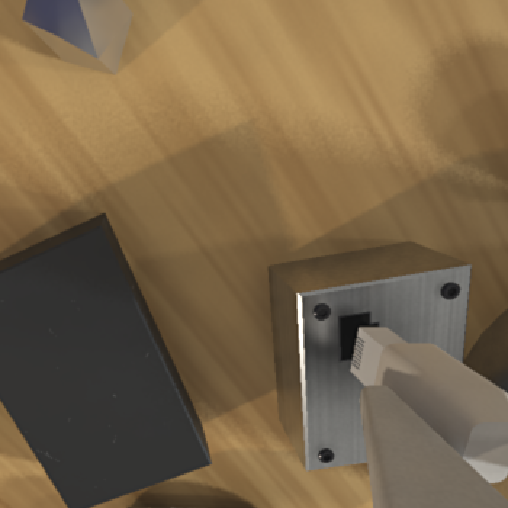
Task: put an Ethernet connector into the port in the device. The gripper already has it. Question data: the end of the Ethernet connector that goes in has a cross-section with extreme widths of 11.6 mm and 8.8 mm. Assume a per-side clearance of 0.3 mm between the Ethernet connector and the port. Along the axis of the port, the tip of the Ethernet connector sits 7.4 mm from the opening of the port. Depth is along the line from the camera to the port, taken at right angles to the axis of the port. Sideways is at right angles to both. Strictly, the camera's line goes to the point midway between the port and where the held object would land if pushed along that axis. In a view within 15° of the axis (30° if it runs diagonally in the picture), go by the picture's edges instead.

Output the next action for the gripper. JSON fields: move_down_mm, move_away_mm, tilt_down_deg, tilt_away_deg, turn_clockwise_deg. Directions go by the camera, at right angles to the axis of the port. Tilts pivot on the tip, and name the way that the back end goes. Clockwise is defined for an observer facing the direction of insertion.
{"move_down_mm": -0.1, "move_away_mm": 0.0, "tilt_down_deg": 1, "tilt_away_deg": -1, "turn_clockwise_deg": -10}
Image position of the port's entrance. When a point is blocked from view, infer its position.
x=354, y=337
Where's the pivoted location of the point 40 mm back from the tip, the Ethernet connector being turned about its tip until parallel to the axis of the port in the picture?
x=478, y=449
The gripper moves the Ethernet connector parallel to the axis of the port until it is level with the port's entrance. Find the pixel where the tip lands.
x=354, y=337
